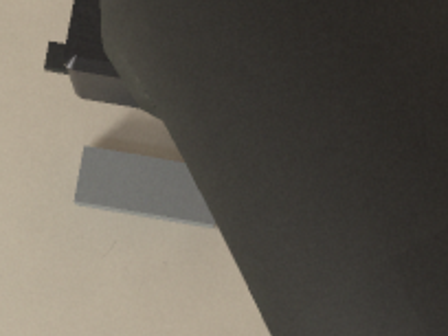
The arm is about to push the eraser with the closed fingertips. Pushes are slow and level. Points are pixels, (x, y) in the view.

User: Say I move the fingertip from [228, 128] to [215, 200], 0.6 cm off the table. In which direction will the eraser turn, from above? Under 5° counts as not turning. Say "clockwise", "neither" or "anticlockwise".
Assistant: clockwise
